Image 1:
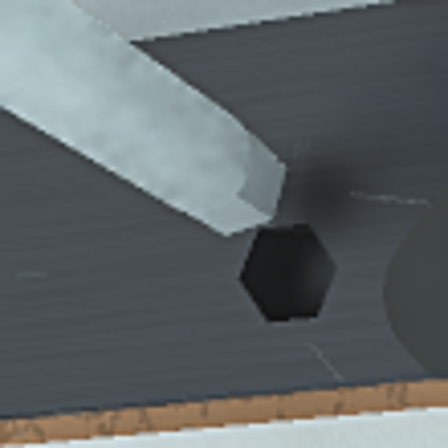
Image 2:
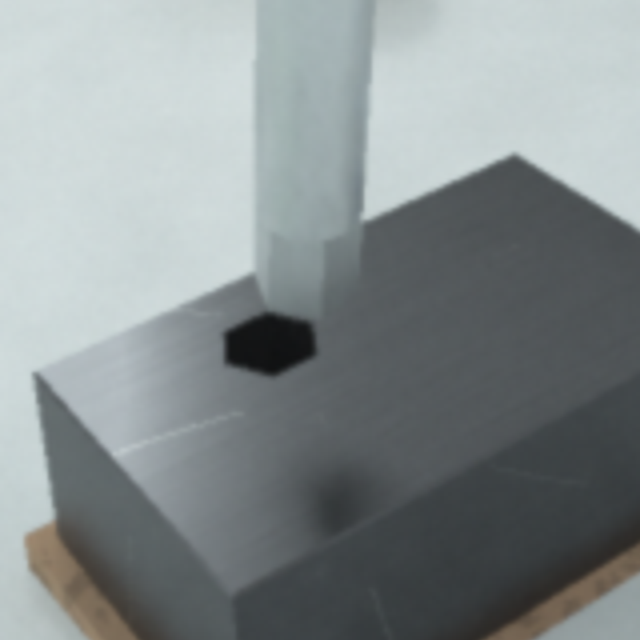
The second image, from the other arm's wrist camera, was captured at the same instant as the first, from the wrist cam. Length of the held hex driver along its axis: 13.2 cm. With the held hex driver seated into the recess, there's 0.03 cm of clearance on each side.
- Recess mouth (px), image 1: [287, 273]
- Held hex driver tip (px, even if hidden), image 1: [241, 186]
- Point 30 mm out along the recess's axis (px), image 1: [167, 264]
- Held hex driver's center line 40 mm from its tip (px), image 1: [60, 69]
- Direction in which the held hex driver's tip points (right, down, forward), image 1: [0.39, 0.40, 0.83]
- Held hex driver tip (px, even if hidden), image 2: [305, 286]
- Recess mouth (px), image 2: [269, 343]
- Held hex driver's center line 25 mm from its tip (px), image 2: [313, 66]
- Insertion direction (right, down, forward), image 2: [0.08, 0.92, 0.39]
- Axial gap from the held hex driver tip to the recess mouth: 11.2 mm
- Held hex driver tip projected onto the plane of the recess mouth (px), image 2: [312, 385]
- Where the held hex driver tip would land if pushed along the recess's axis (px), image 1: [282, 192]

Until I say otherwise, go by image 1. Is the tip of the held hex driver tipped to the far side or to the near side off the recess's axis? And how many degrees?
Near side, 2°

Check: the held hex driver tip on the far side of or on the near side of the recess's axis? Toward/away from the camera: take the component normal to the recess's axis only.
Far side

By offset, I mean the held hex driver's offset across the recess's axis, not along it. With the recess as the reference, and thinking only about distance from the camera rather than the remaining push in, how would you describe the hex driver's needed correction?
Closer to the camera

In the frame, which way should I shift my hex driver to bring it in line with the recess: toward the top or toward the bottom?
bottom

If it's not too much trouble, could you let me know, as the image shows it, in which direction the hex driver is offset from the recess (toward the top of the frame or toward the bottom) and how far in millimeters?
Toward the top of the frame, 7.6 mm

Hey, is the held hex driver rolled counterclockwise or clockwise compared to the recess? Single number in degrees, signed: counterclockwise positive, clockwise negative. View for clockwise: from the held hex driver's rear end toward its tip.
12

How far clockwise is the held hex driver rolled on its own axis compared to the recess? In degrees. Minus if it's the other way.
-12

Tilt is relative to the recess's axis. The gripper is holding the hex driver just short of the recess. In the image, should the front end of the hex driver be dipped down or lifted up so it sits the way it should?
up

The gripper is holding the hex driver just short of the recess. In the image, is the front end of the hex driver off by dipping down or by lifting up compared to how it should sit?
down
